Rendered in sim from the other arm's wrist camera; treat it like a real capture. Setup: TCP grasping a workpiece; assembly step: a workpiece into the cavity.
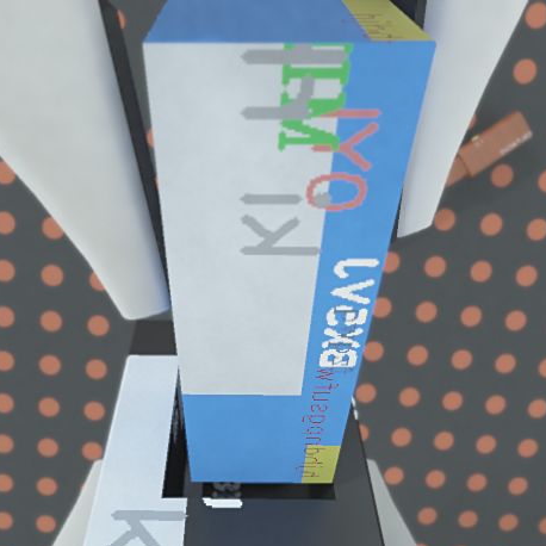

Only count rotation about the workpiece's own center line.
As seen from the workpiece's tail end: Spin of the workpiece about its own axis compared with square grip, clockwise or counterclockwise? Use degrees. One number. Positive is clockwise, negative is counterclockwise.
21
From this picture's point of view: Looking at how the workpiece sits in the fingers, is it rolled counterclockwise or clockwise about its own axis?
Clockwise
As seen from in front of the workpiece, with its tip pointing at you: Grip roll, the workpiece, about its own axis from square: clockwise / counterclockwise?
Counterclockwise
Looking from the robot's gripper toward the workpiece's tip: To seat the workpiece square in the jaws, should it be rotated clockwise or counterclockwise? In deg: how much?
Counterclockwise, 21°
